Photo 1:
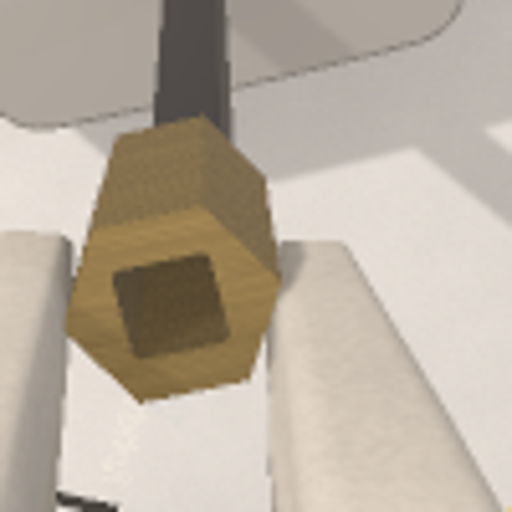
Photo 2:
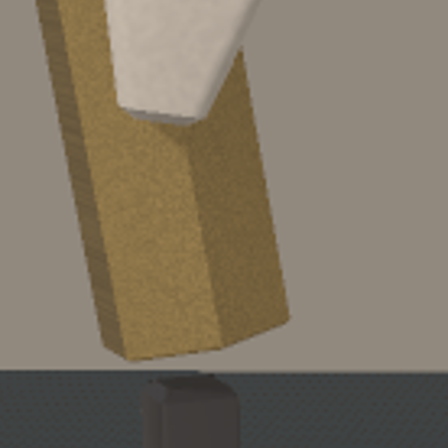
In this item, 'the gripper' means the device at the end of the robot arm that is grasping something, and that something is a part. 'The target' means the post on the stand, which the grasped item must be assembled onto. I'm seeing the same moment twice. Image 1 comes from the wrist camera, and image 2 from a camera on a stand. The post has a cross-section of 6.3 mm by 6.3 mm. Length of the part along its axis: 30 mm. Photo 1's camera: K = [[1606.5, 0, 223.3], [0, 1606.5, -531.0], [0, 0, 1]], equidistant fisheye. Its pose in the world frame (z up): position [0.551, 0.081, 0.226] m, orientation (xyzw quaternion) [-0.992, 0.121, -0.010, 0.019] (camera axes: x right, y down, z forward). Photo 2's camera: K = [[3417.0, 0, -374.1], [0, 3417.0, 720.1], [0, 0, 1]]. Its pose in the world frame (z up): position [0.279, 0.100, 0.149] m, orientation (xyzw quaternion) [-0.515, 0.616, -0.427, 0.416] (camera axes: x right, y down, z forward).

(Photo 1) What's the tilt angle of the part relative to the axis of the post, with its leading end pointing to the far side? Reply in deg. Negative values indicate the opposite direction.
9
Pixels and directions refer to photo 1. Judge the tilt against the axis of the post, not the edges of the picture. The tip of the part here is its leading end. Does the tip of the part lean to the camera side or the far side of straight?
It leans to the far side, by 9°.
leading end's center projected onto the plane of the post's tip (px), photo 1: (178, 179)
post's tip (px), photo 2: (189, 381)
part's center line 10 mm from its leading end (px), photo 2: (172, 211)
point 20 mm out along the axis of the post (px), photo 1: (192, 272)
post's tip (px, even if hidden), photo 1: (193, 173)
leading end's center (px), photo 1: (178, 196)
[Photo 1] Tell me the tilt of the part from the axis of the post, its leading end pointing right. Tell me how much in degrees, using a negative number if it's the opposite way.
0
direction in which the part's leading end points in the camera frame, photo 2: [0.22, 0.94, 0.27]
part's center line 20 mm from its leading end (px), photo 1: (173, 263)
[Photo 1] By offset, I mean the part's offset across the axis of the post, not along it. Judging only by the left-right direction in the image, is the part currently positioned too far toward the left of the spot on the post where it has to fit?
Yes
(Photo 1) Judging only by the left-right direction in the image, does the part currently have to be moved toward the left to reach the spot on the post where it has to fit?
No
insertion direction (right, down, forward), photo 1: [-0.01, 0.04, 1.00]
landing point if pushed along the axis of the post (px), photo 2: (197, 384)
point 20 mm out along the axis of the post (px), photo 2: (183, 126)
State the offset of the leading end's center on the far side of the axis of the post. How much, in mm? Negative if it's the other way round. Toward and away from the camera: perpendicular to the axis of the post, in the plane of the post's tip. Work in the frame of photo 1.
0.6
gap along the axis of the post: 3.8 mm
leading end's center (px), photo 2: (196, 336)
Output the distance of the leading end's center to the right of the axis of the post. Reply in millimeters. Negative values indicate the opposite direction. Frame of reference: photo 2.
0.6
